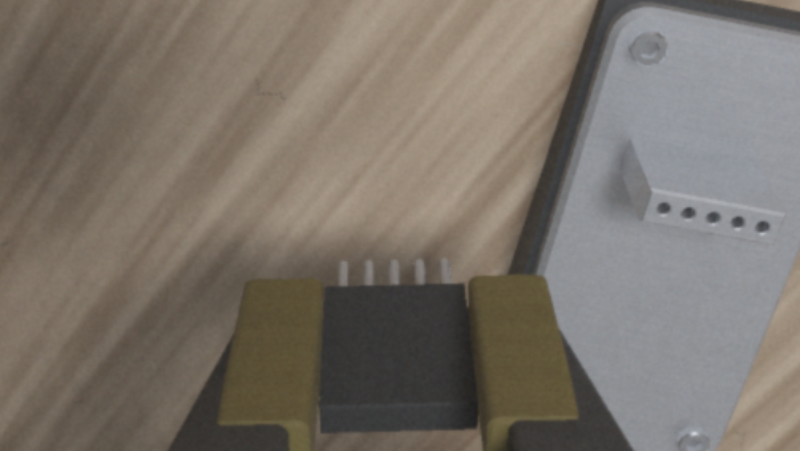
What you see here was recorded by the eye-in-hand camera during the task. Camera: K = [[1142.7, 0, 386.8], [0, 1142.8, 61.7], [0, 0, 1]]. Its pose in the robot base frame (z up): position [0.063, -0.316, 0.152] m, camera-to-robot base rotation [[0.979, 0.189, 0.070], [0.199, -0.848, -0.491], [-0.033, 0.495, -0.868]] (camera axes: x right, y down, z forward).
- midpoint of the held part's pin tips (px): (393, 263)
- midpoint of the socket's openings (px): (713, 218)
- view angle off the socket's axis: 34.3 degrees
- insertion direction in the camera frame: [0.01, -0.40, 0.92]
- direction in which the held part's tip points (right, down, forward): [-0.02, -0.48, 0.88]
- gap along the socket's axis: 0 mm
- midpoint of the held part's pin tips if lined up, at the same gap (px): (714, 220)
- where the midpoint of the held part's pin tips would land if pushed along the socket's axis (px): (393, 261)
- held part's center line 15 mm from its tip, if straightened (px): (393, 329)
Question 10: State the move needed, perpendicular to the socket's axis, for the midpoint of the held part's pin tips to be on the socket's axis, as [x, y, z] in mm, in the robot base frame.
[41.1, 15.7, -1.8]
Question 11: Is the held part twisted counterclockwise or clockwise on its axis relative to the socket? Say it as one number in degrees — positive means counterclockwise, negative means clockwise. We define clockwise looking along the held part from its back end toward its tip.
12.6
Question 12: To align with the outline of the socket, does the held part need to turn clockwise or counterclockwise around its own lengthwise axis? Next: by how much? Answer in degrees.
12.6 degrees clockwise
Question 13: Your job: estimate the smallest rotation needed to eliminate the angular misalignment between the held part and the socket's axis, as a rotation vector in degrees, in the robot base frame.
[-5, -3, 0]
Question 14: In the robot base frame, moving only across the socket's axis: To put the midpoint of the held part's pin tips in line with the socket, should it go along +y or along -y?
+y
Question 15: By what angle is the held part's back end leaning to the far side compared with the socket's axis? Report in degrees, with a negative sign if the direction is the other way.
5.7
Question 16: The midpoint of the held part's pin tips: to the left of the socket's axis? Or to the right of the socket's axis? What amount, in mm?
44 mm left
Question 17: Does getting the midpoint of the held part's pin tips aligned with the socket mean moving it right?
yes
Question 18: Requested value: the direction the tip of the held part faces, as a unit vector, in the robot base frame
[-0.05, -0.02, -1.00]
